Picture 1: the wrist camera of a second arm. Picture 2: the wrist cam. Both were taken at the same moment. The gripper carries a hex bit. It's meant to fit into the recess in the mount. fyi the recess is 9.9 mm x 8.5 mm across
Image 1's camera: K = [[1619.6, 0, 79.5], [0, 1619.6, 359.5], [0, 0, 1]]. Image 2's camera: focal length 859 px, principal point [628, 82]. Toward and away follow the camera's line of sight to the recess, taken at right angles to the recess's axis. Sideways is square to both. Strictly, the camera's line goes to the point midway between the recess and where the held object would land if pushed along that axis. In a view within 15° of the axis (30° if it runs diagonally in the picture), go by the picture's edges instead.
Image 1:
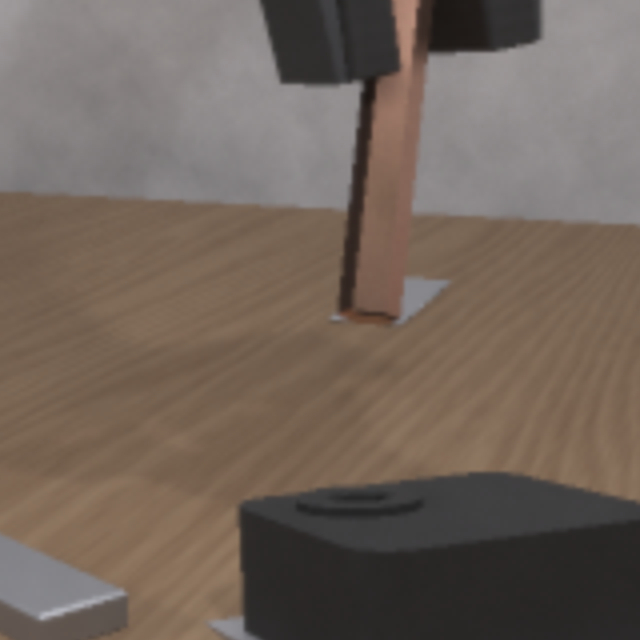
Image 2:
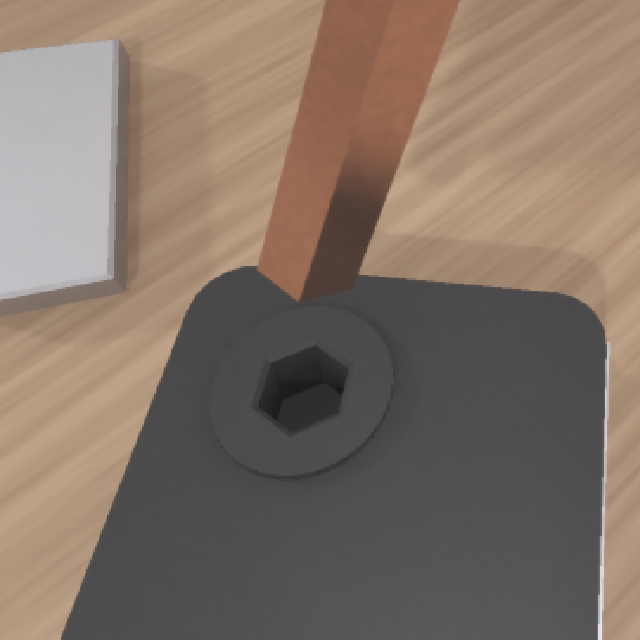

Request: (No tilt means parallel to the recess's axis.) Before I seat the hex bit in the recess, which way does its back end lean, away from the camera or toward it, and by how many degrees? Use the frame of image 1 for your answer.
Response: Away from the camera, by 15 degrees.
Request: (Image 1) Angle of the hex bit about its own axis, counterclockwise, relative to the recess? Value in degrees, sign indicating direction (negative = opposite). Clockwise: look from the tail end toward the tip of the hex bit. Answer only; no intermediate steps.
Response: 1
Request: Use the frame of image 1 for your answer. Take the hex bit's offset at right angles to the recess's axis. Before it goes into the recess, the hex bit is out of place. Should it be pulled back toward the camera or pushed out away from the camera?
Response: Pulled back
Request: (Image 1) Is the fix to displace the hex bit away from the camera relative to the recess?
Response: No
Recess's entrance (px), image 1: [358, 496]
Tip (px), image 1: [368, 319]
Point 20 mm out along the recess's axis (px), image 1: [353, 362]
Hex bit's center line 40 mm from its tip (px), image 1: [395, 61]
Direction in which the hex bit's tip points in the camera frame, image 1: [-0.13, 0.98, -0.13]
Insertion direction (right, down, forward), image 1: [0.05, 0.99, 0.09]
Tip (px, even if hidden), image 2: [310, 261]
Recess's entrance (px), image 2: [303, 385]
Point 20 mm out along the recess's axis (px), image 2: [279, 299]
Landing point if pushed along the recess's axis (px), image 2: [335, 379]
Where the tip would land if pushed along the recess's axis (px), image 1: [374, 493]
